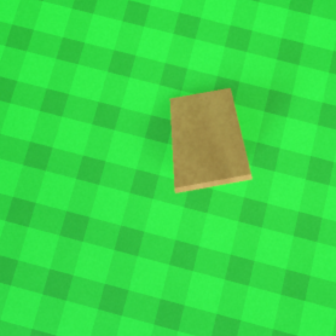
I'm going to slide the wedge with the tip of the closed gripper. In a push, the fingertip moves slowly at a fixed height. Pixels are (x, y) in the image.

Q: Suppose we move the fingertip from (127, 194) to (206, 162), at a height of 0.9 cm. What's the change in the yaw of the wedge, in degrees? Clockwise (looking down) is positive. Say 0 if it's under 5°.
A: -32
